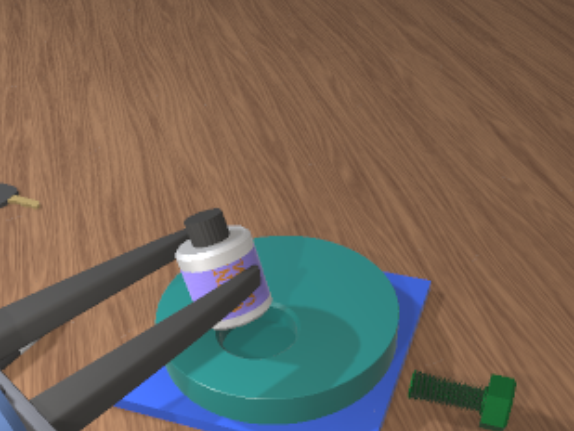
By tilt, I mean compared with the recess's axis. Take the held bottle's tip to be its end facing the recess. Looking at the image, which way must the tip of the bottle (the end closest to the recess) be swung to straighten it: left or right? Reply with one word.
left
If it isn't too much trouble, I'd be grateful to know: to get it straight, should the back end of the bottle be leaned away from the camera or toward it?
Toward
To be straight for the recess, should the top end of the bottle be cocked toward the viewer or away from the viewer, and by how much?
Toward the viewer, 18°
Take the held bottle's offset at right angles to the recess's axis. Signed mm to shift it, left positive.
-9.3 mm
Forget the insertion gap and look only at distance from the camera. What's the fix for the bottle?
Move it toward the camera.
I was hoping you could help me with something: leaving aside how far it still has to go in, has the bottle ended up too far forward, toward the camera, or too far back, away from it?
back
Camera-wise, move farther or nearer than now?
Nearer
